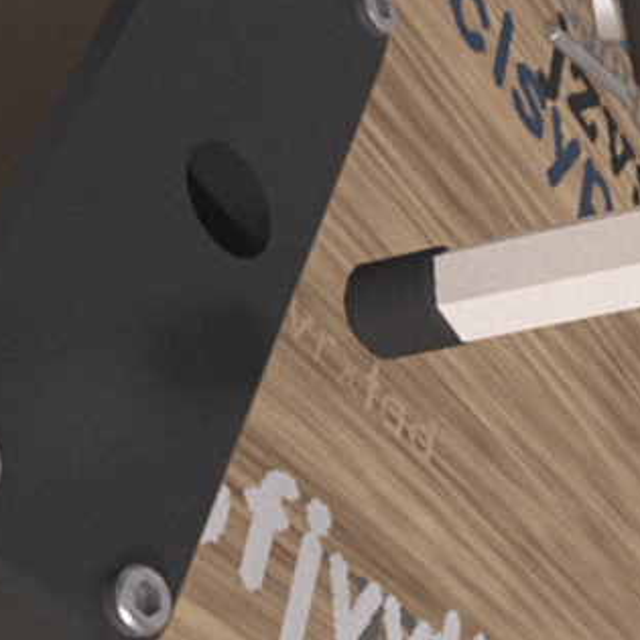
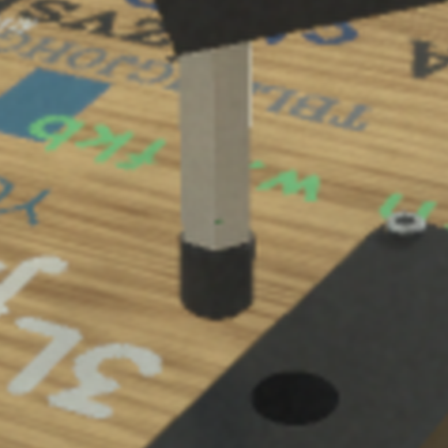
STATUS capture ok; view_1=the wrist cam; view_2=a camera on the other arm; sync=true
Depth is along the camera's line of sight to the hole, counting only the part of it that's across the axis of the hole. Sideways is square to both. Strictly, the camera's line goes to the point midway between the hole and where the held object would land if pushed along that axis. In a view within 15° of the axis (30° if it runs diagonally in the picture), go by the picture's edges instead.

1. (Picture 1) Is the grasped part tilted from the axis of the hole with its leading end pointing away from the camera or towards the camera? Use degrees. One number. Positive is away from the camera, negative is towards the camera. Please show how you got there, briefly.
If it were straight, the grasped part would be seen about 57° from end-on
It's seen about 55° from end-on
Its tail end leans 57 - 55 = 2° towards the camera, so its leading end points away from the camera
=> +2
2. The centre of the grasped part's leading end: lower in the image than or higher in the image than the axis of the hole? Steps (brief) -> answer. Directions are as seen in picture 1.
Leading end at [368, 313], hole at [230, 200]
Gap along the axis ≈ 7.5 mm
Pushed straight in, it lands at [309, 328]
Its miss has a component of 145.7 px down in the image
Scale that way ≈ 10.58 px/mm
Offset = 145.7 / 10.58 = 13.8 mm
=> Lower
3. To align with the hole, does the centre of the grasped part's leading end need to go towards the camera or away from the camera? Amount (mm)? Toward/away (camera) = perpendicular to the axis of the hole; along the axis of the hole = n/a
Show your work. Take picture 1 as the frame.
Picture 1: leading end at [368, 313], hole at [230, 200]
Picture 2: leading end at [217, 304], hole at [294, 397]
Let g be the gap along the axis, d the offset away from picture 1's camera, and s the offset downward in picture 1
s ≈ 13.8 mm
In picture 1 it looks 8.4 mm out along the axis: 0.8 g + 0.59 d - 0.03 s = 8.4
In picture 2 it looks -10.4 mm across the axis (right is positive): -0.89 d - 0.45 s = -10.4
Solving: g = 7.5 mm, d = 4.7 mm
=> Towards, 4.7 mm
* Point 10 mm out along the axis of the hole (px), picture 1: [312, 175]
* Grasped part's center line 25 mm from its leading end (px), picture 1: [581, 268]
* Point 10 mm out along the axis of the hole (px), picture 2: [296, 335]
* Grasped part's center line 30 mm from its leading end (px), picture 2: [215, 97]
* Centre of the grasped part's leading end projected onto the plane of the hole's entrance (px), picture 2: [217, 350]
